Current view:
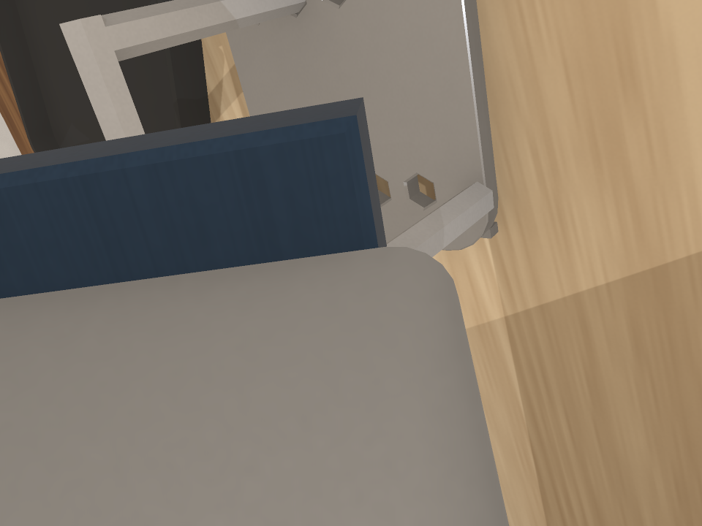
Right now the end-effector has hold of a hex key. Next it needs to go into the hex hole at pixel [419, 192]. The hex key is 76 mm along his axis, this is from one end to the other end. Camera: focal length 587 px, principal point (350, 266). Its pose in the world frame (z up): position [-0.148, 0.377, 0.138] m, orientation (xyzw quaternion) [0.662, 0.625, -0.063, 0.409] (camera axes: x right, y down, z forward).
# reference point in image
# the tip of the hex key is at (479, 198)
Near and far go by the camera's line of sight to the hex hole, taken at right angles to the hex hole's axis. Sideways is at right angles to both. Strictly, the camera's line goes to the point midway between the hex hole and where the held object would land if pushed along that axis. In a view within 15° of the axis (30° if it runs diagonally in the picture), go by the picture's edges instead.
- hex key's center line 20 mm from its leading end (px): (442, 226)
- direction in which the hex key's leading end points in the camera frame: [0.59, -0.40, 0.70]
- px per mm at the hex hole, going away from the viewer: 2.8
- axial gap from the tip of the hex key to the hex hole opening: 0.0018 m
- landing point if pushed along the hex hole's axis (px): (482, 195)
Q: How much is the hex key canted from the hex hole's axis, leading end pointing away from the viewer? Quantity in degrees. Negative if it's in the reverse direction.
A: 4
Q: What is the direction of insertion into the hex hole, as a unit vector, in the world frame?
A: [0.00, 0.00, -1.00]
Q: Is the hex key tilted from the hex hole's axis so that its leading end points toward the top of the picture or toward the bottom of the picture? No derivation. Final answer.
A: down
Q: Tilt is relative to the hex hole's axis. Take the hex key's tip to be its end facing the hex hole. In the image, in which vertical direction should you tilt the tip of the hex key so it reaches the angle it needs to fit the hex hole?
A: Up
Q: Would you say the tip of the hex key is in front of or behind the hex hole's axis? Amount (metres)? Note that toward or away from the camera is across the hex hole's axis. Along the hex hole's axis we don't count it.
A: in front, 0.0154 m
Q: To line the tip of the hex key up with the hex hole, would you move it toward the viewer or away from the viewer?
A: away
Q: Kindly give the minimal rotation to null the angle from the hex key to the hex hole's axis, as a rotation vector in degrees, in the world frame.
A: [2, 4, 0]
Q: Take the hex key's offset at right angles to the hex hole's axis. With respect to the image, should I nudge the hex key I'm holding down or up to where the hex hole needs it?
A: up
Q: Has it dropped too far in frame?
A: Yes
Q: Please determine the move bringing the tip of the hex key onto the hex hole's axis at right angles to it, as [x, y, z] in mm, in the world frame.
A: [-0.1, -18.9, 0.0]
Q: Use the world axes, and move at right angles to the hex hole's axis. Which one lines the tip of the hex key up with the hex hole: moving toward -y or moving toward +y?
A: -y
